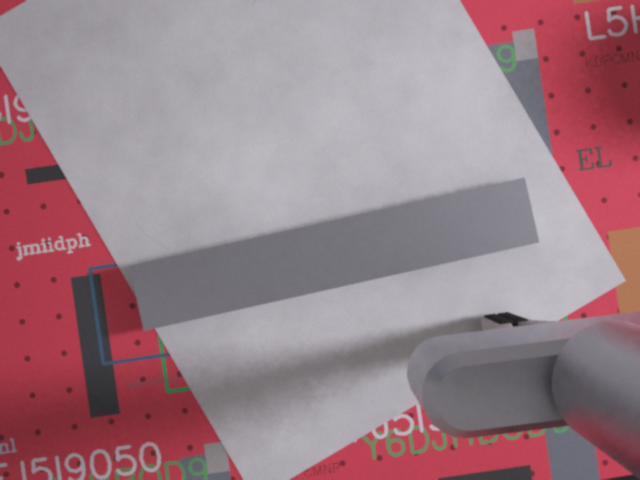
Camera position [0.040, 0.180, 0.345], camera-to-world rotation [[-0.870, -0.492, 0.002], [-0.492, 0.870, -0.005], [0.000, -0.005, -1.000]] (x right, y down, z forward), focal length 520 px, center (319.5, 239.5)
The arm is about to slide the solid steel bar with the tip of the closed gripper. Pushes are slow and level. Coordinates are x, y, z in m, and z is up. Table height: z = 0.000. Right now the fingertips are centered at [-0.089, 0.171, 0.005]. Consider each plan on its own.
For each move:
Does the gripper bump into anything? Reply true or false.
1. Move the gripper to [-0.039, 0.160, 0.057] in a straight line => false
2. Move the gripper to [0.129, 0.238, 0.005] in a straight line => true
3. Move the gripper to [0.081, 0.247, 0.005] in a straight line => true
